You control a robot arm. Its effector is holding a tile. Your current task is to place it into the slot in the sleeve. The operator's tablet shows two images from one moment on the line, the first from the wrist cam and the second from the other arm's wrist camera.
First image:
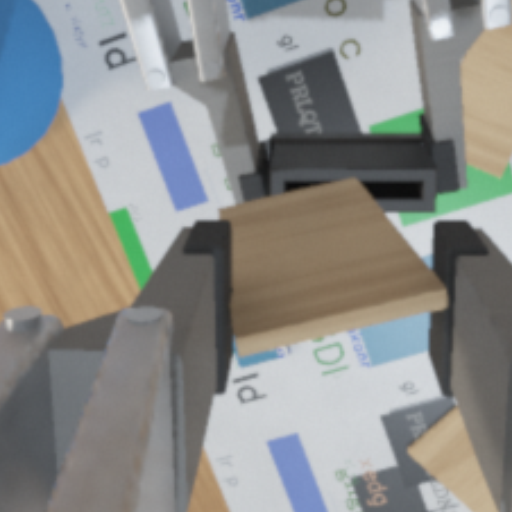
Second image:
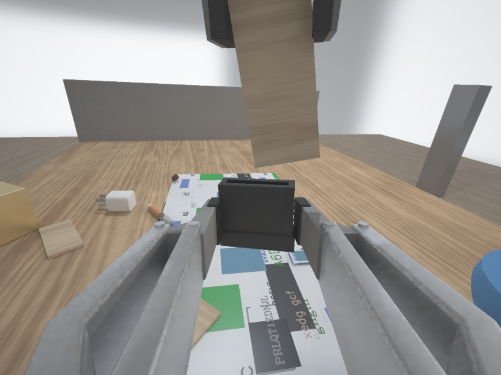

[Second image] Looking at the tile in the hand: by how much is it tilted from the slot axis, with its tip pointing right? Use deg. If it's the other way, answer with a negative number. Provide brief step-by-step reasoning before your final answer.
Tip at (286,162)
50 mm back along its center line: (275,60)
If it were straight, that would be at (290,58)
The difference has a component of 14.7 px left
At about 2.17 px/mm, that's 14.7 / 2.17 = 6.8 mm
Its tail end leans asin(6.8 / 50) = 8° that way, so its tip points right
Answer: +8
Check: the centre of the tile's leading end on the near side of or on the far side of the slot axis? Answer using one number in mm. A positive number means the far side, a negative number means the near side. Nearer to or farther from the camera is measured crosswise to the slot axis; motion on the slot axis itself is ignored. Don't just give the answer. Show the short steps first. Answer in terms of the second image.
The second image: tip at (286,162), slot at (256,182)
The first image: tip at (288,199), slot at (353,190)
Let g be the gap along the axis, d the offset away from the second image's camera, and s the offset to the right in the second image
s ≈ 16.9 mm
In the second image it looks 10.6 mm out along the axis: 0.93 g + 0.37 d - 0.03 s = 10.6
In the first image it looks -1.4 mm out along the axis: 0.26 g + 0.96 d - 0.13 s = -1.4
Solving: g = 13.0 mm, d = -2.7 mm
Answer: -2.7
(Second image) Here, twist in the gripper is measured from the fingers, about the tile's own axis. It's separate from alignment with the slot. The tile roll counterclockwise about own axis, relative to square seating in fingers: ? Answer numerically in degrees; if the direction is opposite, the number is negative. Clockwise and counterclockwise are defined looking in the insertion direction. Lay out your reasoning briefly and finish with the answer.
Across its tip, its midline runs from (255,167) to (319,156)
Square in the fingers, that would run from (255,165) to (320,158)
So it's rolled about 11° counterclockwise
Answer: +11
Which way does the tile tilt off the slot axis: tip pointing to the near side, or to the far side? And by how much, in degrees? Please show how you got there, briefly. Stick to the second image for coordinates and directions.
If it were straight, the tile would be seen about 73° from end-on
It's seen about 73° from end-on
Its tail end leans 73 - 73 = 0°
Answer: 0°
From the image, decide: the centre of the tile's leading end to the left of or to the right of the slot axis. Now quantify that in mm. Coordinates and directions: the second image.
Right, 16.9 mm
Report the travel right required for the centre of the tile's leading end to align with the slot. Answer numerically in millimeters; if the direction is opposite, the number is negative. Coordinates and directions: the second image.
-16.9
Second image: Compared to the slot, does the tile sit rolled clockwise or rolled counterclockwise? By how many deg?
Counterclockwise, 11°
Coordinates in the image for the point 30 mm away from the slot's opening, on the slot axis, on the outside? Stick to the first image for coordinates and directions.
(361,223)
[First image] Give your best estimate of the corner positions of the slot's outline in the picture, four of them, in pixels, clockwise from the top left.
(284,181), (423,181), (422,199), (284,199)
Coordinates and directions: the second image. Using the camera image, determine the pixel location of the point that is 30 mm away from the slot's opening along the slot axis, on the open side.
(255,130)
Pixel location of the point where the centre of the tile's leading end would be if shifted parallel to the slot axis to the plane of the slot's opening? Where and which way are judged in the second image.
(286,184)
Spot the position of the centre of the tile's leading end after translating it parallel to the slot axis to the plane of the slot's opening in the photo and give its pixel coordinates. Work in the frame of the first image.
(289,186)
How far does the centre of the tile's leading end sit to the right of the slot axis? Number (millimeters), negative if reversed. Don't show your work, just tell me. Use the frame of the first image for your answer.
-17.1
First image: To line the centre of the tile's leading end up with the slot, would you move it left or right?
Right
